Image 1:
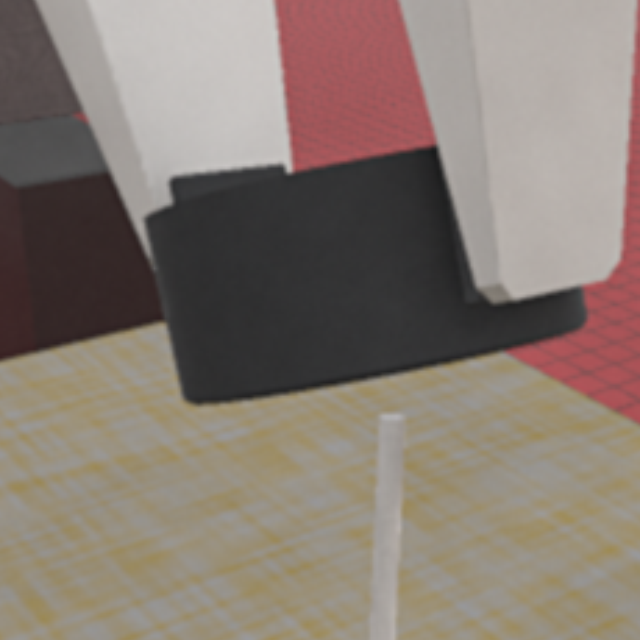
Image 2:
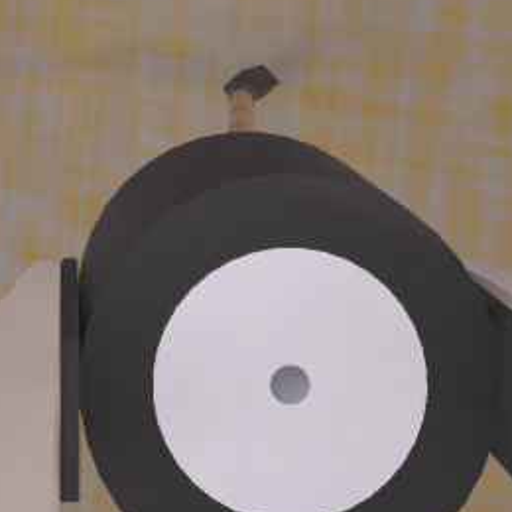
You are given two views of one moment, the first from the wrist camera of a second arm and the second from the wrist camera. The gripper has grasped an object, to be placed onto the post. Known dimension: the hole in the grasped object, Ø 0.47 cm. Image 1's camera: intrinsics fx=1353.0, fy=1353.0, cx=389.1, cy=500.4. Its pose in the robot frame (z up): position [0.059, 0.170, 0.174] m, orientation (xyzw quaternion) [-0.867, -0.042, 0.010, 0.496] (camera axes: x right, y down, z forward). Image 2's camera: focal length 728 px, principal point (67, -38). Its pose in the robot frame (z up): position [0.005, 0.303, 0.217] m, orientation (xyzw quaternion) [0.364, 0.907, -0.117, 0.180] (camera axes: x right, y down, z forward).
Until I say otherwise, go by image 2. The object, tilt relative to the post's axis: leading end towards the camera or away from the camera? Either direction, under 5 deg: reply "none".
away
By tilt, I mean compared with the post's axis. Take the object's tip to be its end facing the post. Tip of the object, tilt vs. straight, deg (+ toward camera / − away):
-7°
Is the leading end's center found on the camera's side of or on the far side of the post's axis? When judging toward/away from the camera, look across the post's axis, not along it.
camera's side
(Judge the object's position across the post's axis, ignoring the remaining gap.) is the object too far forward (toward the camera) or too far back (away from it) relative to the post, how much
too far forward, 1.9 mm
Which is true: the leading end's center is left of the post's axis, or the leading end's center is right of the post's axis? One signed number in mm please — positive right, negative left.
-0.4
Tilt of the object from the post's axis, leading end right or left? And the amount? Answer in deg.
left, 13 deg
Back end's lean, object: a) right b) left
a
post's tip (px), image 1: (392, 416)
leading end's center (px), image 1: (385, 364)
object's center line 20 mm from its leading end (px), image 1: (353, 197)
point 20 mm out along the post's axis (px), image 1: (400, 251)
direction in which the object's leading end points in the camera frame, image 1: [0.19, 0.97, 0.15]
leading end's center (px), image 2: (244, 298)
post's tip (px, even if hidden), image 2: (246, 285)
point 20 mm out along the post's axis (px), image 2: (249, 370)
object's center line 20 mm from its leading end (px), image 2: (285, 375)
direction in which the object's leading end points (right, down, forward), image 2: [0.00, 0.00, 1.00]
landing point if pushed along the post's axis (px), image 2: (243, 273)
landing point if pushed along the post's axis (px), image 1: (383, 418)
